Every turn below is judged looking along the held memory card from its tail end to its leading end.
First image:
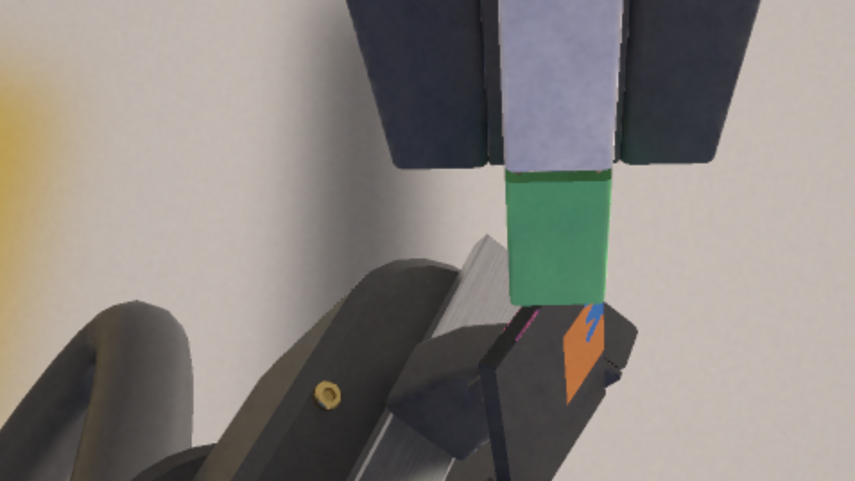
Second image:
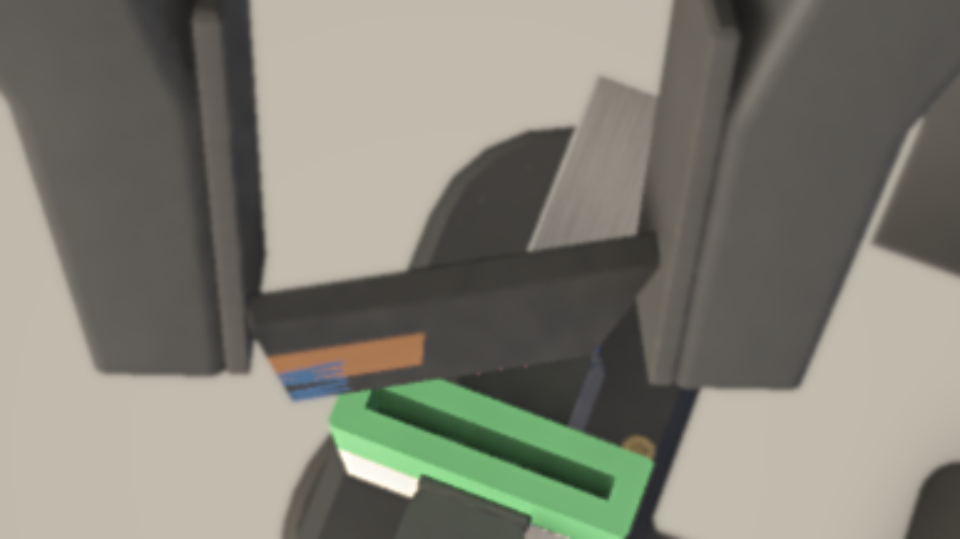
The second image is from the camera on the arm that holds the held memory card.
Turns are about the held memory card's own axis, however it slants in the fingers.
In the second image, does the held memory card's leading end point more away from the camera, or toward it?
Away
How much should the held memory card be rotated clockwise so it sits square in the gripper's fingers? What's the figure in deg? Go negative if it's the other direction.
10
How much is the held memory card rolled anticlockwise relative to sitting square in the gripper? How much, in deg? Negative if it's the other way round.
10
